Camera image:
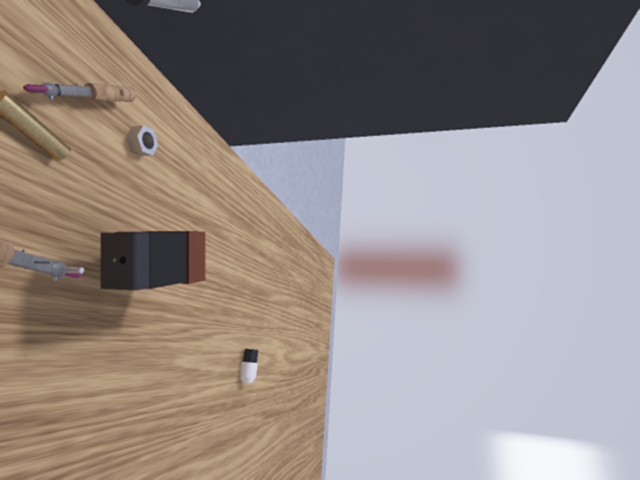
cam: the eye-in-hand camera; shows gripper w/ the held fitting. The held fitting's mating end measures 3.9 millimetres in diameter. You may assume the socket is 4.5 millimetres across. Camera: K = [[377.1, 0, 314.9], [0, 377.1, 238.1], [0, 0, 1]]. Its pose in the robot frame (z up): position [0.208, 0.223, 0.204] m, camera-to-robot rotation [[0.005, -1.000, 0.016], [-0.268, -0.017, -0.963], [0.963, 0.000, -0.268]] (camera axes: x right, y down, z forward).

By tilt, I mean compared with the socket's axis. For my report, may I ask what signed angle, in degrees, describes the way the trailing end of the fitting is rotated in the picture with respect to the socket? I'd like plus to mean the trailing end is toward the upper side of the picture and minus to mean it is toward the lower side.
+15°
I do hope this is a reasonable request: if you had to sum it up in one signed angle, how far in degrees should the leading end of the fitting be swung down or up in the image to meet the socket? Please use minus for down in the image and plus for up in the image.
+15°
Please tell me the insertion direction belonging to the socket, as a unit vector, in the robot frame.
[0.02, -1.00, 0.00]
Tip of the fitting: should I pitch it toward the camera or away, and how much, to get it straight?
Toward, 11°
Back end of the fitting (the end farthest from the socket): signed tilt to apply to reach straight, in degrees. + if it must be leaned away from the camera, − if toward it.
11°
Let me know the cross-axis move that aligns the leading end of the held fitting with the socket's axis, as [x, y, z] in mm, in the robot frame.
[5.6, 0.1, -0.5]
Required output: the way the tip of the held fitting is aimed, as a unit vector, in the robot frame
[-0.26, -0.95, -0.15]
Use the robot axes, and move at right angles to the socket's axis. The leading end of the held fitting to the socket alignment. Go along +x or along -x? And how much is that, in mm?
+x, 6 mm
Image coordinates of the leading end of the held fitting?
[79, 275]
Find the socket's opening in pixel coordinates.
[122, 260]
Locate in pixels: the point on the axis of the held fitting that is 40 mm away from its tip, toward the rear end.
[4, 255]
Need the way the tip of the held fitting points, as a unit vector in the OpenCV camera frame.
[0.11, 0.28, 0.95]
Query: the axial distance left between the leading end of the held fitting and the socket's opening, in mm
27 mm
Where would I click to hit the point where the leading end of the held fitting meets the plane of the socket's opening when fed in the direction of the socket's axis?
[123, 270]
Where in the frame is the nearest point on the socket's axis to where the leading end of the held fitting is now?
[79, 263]
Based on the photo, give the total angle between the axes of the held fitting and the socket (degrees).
19°
